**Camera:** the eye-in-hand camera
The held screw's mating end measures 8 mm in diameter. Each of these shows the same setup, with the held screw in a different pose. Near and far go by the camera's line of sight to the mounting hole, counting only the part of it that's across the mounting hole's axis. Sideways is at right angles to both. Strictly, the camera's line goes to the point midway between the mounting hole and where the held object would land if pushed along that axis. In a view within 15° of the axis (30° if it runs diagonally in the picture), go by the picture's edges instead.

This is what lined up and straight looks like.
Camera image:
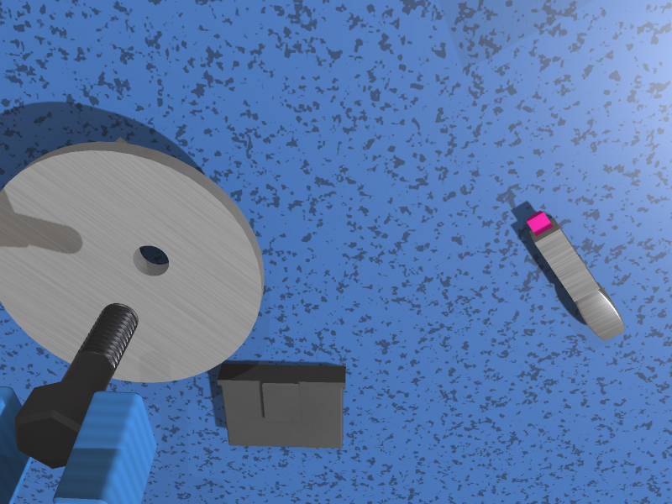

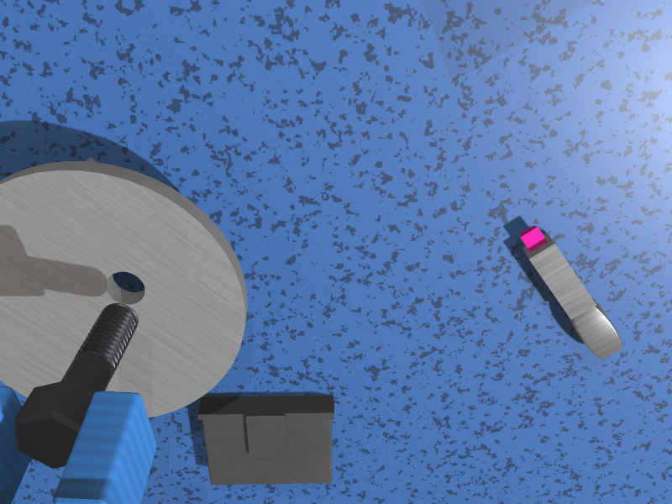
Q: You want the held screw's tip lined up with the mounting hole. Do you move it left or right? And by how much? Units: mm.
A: 1.8 mm left
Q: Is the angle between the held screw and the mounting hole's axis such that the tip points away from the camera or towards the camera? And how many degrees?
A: 3.7° towards
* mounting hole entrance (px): [125, 288]
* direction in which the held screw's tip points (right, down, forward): [0.04, -0.52, 0.85]
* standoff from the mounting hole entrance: 10.3 mm

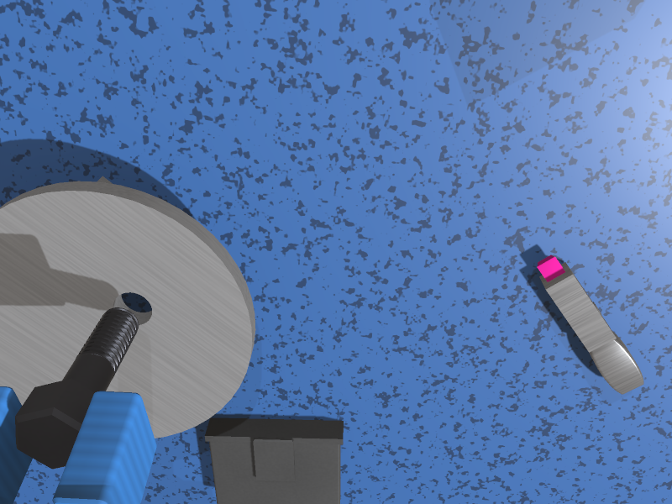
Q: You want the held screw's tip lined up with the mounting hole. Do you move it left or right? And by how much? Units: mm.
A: 0.8 mm right
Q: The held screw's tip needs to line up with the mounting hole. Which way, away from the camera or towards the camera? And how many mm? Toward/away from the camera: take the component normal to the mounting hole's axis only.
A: 1.3 mm away
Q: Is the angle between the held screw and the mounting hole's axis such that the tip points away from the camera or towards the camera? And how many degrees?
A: 0.8° towards
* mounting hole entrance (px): [132, 309]
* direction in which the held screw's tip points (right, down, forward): [0.03, -0.48, 0.88]
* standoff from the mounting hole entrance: 7.4 mm

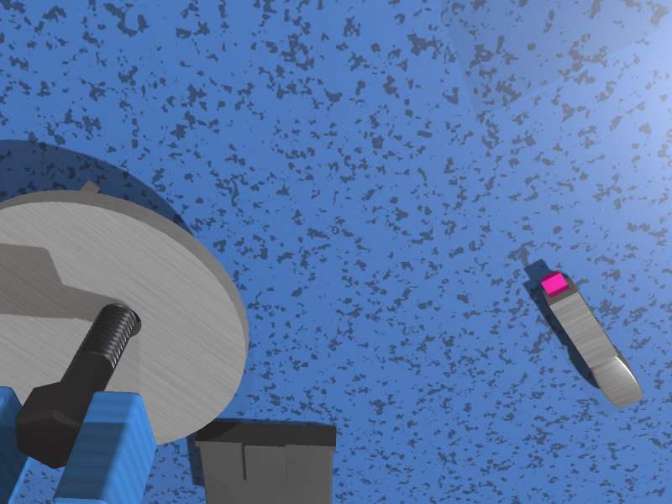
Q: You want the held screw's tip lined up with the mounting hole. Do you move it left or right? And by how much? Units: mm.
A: 0.9 mm right
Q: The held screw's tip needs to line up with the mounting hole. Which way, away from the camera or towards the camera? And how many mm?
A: 1.7 mm away
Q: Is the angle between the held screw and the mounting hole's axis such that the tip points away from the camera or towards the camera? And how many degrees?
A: 0.3° away
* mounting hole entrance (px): [121, 321]
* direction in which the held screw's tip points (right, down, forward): [0.02, -0.52, 0.86]
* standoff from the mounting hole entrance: 1.1 mm

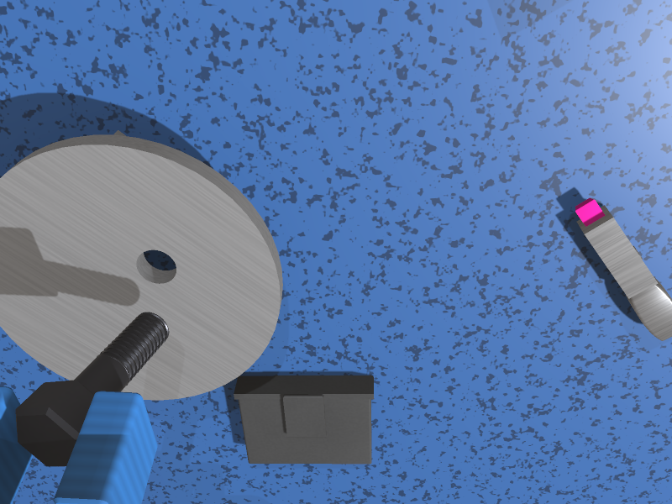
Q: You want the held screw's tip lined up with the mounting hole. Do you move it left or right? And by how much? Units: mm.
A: 4.8 mm left
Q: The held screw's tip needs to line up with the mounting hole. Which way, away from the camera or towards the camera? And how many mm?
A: 7.5 mm towards
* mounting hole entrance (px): [156, 267]
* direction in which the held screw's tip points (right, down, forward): [0.26, -0.45, 0.85]
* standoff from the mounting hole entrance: 9.5 mm

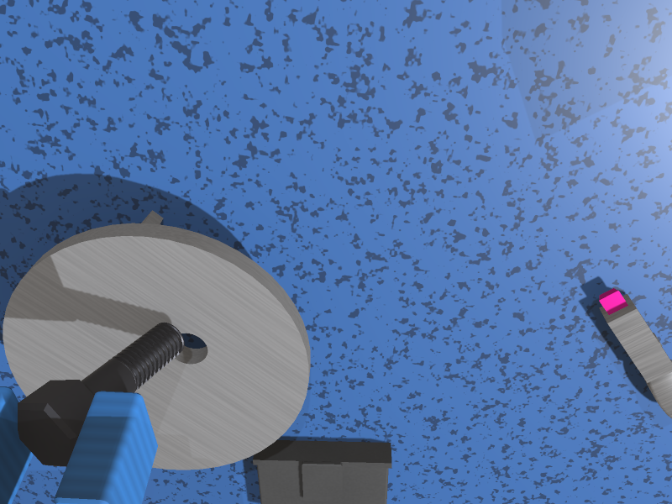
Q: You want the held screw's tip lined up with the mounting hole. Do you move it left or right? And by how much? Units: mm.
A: 4.4 mm right
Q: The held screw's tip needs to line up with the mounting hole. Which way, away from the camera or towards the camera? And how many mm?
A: 3.8 mm away
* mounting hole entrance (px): [187, 348]
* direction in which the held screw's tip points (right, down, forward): [0.38, -0.36, 0.85]
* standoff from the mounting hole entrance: 2.9 mm

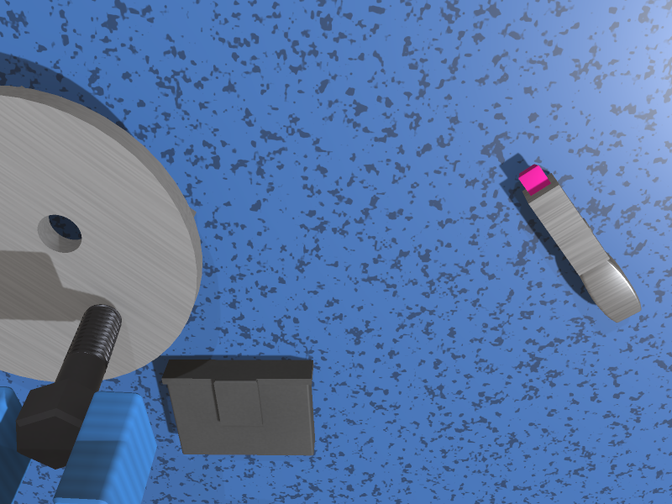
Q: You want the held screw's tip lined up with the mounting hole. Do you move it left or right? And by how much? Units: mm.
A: 16.4 mm left
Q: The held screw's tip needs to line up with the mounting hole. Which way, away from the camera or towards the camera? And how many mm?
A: 11.5 mm towards
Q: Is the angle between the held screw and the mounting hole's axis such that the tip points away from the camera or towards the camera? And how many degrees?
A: 4.7° away
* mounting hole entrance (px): [59, 234]
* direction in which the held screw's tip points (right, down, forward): [-0.09, -0.51, 0.86]
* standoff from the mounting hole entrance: 2.1 mm

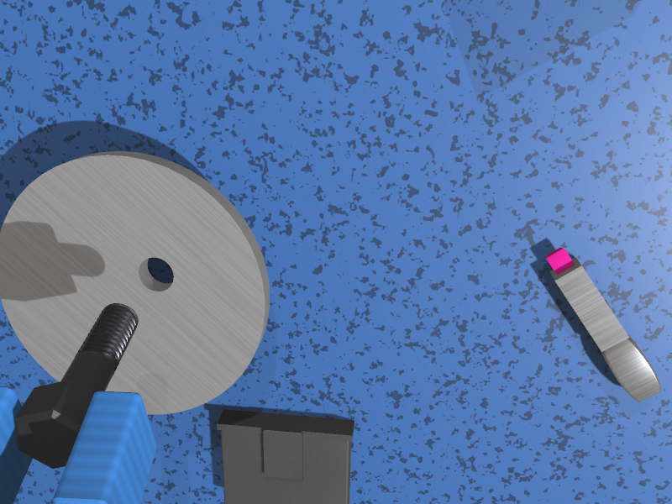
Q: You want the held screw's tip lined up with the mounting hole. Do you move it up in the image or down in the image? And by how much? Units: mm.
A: 1.5 mm up
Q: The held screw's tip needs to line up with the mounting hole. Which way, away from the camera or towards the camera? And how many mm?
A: 1.6 mm towards
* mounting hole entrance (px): [156, 274]
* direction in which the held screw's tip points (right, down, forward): [0.04, -0.52, 0.85]
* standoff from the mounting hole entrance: 19.3 mm
